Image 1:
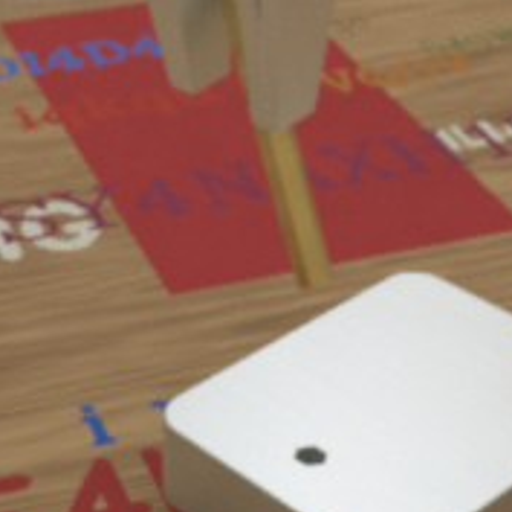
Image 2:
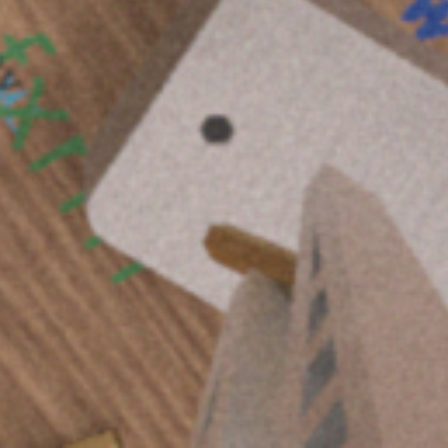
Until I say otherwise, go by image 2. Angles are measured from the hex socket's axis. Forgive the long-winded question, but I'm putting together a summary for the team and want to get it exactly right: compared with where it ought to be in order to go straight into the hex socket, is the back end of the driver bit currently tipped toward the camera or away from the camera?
Toward
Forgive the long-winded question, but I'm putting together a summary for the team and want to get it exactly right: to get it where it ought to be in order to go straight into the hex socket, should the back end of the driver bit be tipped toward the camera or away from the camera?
Away
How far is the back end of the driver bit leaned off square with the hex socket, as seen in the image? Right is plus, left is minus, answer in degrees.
19°
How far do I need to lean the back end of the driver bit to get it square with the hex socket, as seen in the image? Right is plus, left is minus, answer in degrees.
-19°
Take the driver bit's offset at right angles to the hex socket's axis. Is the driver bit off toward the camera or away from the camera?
toward the camera
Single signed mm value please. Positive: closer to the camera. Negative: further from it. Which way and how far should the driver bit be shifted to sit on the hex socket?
-1.5
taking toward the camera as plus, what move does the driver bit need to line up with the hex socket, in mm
-1.5 mm
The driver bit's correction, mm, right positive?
2.2 mm
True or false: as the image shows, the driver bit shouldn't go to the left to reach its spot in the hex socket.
True
